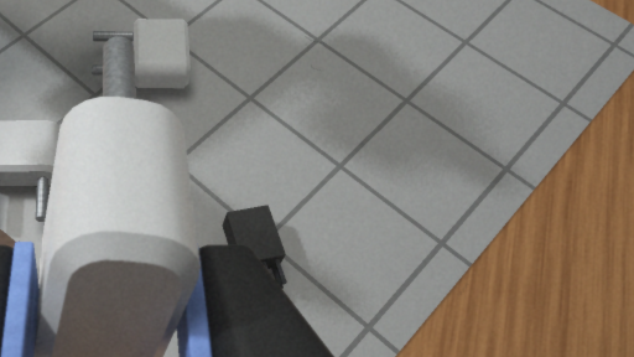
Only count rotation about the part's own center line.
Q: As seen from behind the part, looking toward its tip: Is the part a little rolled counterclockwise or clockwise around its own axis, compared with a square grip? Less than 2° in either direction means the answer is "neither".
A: clockwise
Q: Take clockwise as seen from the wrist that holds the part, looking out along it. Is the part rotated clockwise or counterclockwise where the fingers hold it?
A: clockwise
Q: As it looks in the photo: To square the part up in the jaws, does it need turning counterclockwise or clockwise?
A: counterclockwise
